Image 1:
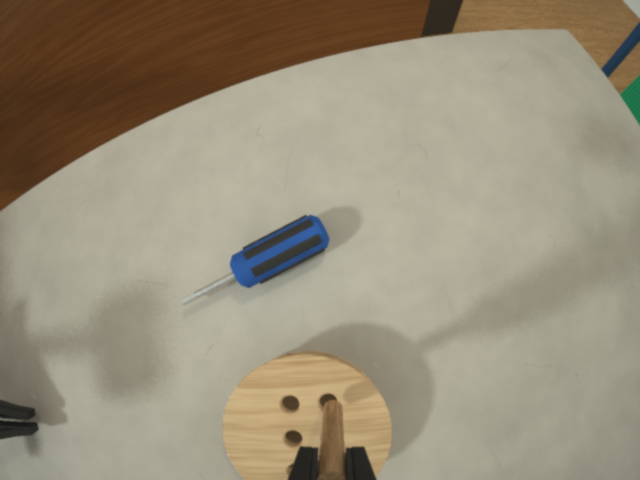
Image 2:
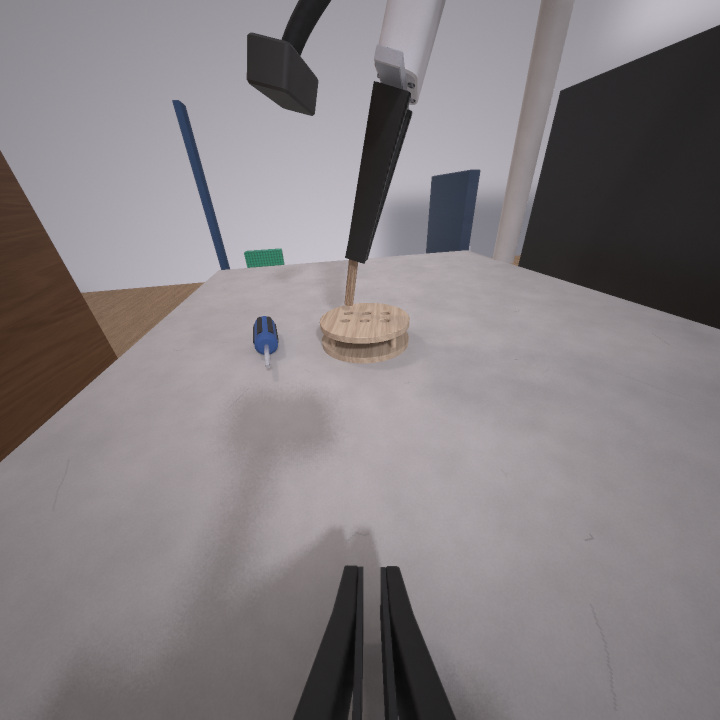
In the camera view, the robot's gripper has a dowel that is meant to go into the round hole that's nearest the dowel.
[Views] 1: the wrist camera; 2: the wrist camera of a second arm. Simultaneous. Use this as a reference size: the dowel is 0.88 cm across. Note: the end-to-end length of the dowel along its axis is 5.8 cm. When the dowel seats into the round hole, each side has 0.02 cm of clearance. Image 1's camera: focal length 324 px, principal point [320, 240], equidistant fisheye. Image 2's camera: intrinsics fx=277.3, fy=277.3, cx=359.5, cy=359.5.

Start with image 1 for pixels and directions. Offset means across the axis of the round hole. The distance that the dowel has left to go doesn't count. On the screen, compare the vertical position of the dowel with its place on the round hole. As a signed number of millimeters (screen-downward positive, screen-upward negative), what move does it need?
-1 mm
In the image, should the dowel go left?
Yes
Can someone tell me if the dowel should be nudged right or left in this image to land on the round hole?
It should be nudged left.
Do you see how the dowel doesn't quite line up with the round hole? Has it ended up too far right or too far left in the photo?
It's ended up too far right.
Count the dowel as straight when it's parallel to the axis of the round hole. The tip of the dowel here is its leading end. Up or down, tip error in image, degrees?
Up 10°
